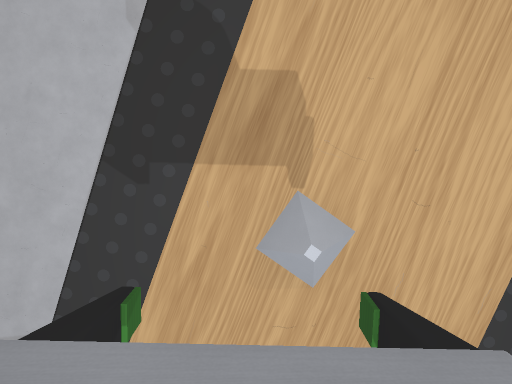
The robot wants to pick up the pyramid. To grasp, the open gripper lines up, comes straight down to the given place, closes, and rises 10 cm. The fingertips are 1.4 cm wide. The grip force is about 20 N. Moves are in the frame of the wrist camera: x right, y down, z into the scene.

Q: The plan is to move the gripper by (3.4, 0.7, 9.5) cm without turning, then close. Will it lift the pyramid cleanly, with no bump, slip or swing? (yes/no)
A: no

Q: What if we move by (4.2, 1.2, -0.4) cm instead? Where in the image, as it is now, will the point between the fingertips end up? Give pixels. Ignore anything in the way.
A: (359, 341)

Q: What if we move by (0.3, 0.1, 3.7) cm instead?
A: (257, 284)

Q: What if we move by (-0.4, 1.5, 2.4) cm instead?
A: (242, 323)

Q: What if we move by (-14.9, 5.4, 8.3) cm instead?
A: (9, 352)
